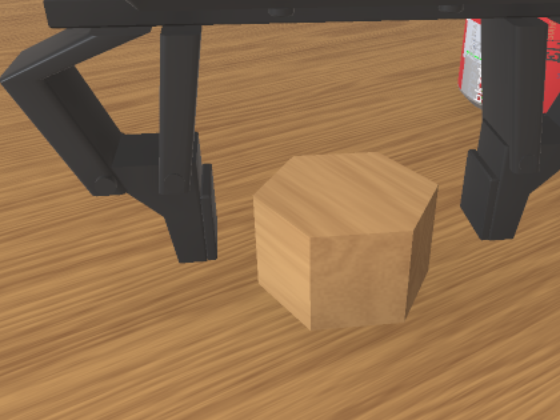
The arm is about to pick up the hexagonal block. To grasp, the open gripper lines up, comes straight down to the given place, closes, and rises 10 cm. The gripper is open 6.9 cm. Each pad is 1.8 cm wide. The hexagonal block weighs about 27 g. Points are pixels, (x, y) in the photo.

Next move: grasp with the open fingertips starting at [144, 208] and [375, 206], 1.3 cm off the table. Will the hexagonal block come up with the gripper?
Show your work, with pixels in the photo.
Way in: a finger hits the hexagonal block at [378, 154].
Answer: No.
